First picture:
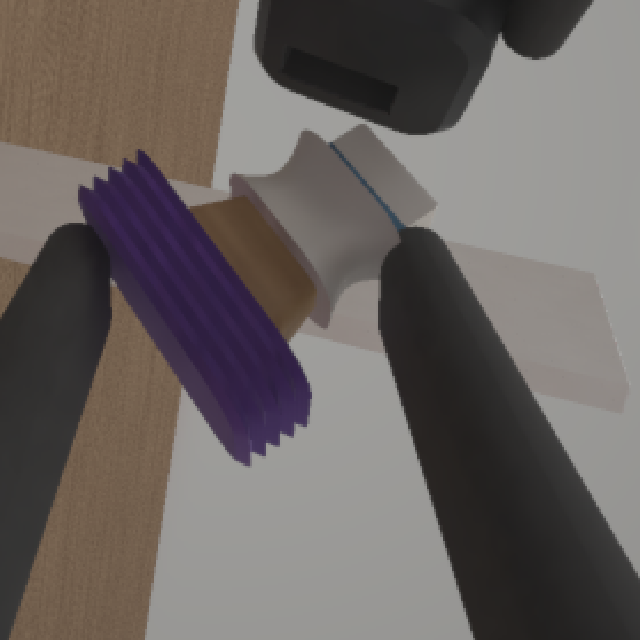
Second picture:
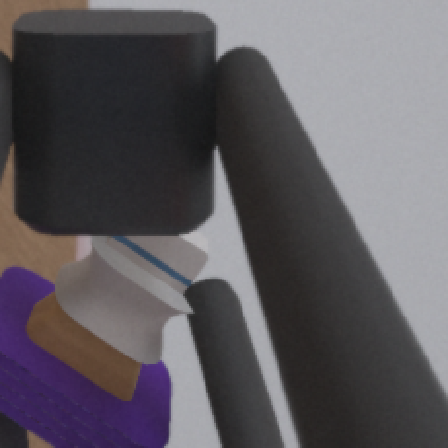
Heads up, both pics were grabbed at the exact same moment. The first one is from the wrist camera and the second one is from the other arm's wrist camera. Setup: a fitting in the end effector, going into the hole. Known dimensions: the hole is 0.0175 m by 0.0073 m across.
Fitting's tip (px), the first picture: [398, 173]
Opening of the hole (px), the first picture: [337, 80]
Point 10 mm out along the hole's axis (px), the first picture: [314, 132]
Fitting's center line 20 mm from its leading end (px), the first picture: [289, 243]
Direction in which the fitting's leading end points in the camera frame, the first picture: [0.83, -0.50, 0.24]
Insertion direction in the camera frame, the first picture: [0.40, -0.78, 0.48]
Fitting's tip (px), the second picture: [172, 223]
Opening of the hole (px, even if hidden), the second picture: [101, 195]
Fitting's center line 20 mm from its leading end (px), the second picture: [115, 303]
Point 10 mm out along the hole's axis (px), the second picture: [101, 248]
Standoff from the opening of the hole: 7.6 mm
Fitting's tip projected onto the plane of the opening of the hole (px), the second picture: [172, 184]
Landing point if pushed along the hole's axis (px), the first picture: [413, 133]

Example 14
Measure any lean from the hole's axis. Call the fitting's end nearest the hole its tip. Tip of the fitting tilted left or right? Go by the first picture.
Right

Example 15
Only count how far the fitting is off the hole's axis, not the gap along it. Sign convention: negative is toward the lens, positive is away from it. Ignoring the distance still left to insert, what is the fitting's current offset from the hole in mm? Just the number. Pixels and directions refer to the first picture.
5.8

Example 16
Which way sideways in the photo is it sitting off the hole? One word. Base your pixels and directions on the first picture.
right

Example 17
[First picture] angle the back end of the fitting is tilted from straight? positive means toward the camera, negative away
-6°

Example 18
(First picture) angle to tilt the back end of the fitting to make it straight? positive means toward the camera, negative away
+6°

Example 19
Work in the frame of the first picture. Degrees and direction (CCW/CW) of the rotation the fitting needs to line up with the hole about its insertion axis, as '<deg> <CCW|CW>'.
5 CW

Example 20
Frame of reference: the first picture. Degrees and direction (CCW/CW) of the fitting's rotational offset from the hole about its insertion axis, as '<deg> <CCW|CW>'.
5 CCW

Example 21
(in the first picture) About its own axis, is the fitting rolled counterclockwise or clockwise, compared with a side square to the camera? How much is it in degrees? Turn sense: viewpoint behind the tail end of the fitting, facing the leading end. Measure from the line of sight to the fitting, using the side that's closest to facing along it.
20° counterclockwise

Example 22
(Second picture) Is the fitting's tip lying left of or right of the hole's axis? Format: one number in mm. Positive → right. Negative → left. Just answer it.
13.3

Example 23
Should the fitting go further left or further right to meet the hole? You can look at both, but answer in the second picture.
left

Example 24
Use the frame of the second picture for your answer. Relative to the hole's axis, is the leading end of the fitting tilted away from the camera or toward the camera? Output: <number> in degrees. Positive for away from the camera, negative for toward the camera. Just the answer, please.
-4

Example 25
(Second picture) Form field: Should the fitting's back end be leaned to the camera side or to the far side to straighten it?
The back end should be leaned 4° to the camera side.
